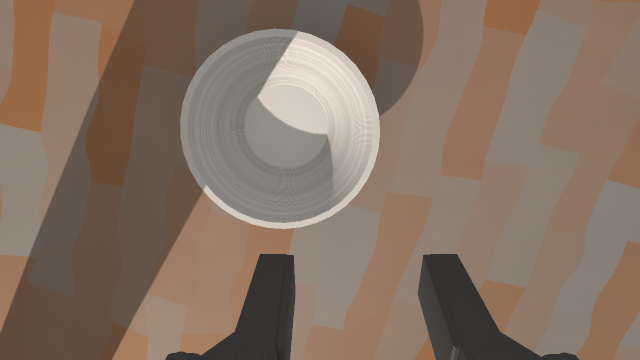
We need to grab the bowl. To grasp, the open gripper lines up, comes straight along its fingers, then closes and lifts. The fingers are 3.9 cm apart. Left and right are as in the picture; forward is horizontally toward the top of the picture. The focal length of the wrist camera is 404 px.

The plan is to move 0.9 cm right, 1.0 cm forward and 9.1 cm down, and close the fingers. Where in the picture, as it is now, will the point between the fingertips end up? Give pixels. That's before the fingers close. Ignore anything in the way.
(360, 176)

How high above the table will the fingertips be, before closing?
4.3 cm

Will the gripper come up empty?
Yes

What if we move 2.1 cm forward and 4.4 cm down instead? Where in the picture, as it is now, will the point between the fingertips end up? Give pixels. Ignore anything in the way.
(349, 175)

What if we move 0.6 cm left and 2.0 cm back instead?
(338, 330)

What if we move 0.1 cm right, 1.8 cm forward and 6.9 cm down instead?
(348, 170)
